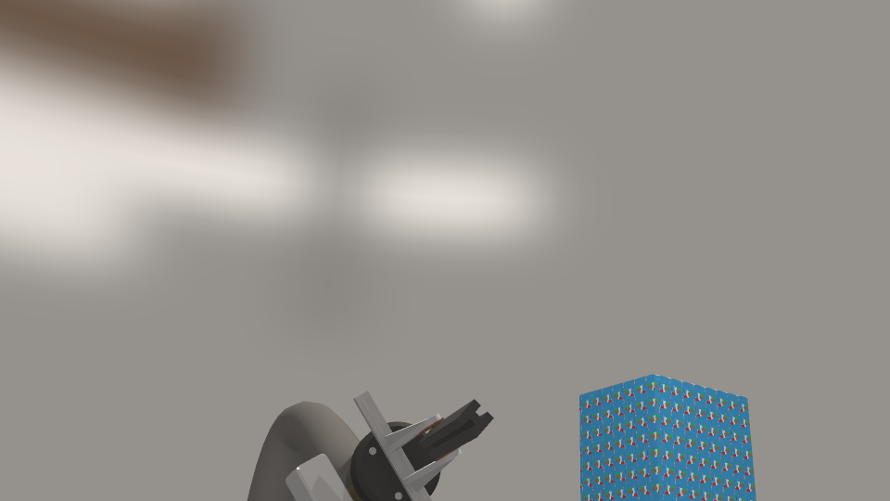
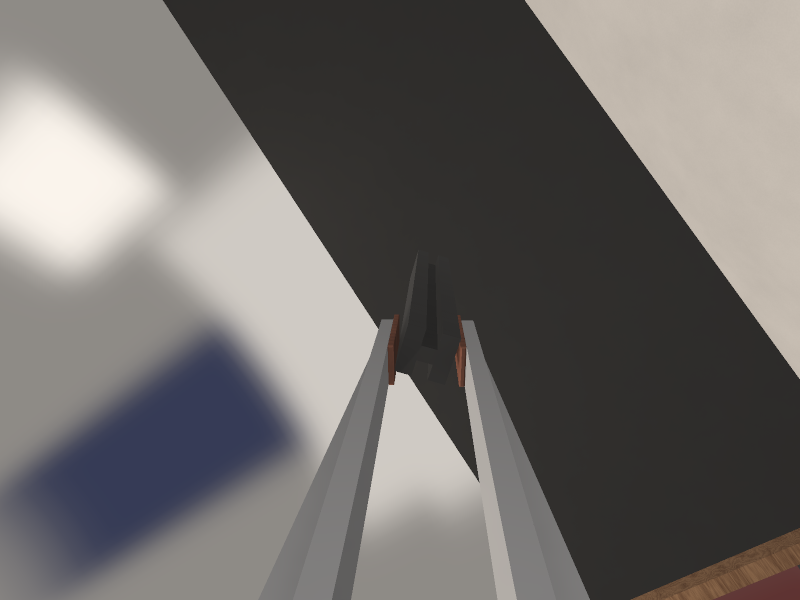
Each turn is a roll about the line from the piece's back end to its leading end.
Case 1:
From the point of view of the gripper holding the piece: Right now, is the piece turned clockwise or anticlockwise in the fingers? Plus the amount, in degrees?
16 degrees clockwise

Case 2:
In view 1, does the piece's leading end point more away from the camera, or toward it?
Toward

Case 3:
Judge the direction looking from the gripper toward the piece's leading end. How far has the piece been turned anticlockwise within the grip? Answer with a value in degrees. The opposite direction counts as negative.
-16

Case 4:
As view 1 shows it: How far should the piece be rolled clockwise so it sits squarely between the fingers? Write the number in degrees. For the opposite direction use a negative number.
16
